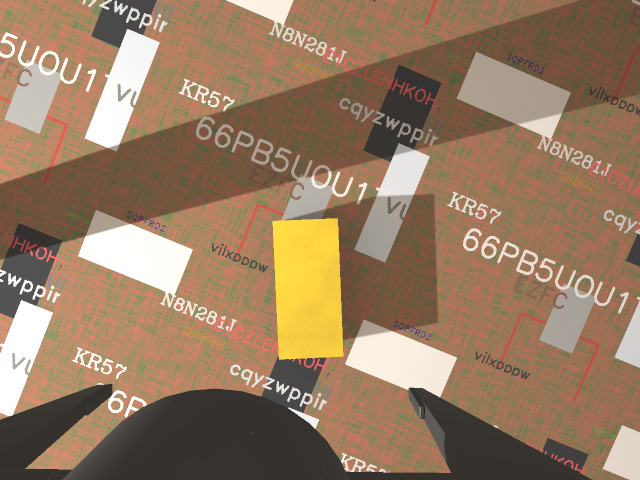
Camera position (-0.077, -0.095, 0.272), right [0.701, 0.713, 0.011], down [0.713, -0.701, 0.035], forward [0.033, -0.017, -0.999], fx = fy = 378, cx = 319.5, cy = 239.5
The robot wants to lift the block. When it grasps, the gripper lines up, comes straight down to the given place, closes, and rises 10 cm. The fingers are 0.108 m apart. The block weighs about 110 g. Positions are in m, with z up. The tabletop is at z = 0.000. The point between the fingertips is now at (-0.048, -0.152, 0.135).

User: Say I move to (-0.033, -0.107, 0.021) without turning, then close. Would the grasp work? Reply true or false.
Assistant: true

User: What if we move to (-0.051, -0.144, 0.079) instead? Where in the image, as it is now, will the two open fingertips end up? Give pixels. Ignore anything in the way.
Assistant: (179, 328) and (390, 330)

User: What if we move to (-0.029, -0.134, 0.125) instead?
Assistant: (194, 380) and (467, 384)
